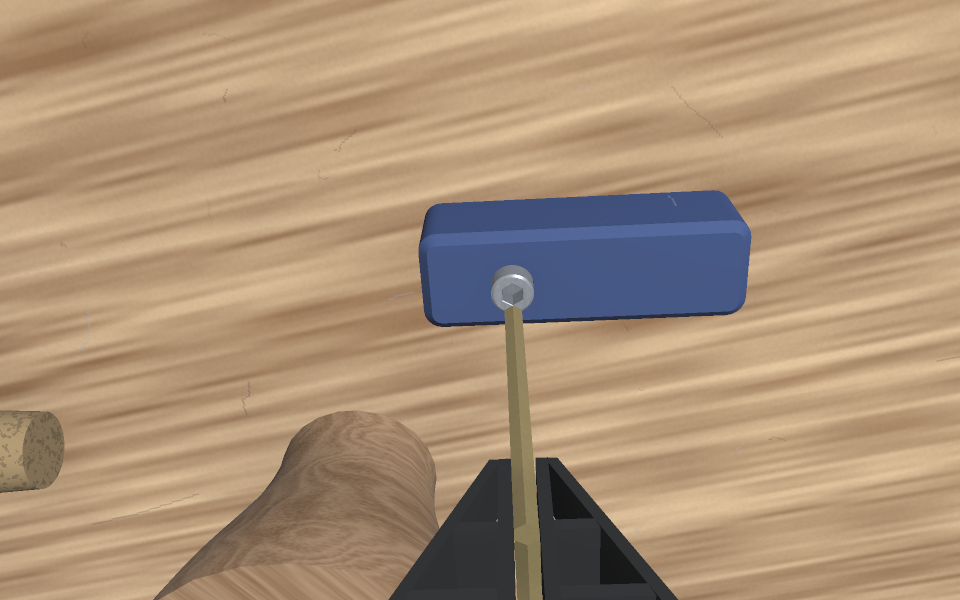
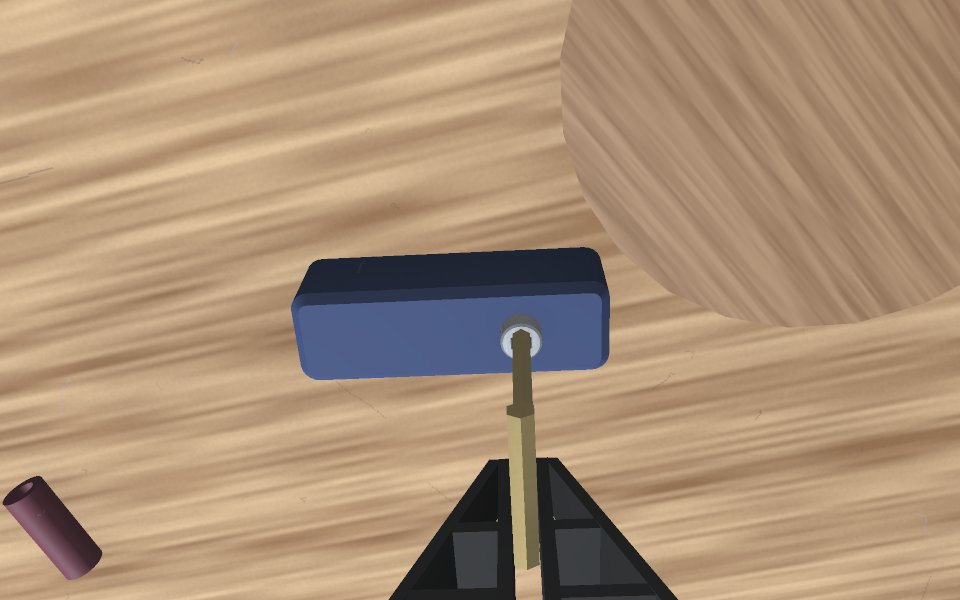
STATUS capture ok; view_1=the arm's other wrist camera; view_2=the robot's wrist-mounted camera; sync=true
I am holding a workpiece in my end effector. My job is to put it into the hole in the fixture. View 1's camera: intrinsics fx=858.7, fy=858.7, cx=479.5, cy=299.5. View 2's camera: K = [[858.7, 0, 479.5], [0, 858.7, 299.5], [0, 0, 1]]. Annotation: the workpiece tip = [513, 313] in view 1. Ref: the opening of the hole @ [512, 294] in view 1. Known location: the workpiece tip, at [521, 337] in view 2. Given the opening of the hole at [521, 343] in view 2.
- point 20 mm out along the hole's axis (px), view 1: [514, 351]
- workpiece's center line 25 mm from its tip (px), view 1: [518, 395]
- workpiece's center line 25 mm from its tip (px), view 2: [523, 411]
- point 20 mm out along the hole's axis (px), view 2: [524, 404]
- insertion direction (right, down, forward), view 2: [0.02, -0.45, 0.89]
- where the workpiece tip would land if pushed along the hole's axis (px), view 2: [521, 330]
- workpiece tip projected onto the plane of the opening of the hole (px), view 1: [513, 307]

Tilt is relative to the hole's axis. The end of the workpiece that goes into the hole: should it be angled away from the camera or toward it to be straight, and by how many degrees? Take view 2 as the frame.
Toward the camera, 2°

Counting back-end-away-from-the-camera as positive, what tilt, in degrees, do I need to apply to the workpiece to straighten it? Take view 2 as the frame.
2 degrees

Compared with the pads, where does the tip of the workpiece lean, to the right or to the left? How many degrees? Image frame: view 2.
1° right

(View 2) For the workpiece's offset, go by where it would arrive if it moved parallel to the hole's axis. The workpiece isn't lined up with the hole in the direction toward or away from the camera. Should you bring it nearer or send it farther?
Farther

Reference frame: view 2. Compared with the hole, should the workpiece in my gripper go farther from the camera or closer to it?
It should go farther from the camera.

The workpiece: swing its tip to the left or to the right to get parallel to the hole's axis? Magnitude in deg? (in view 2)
1° left
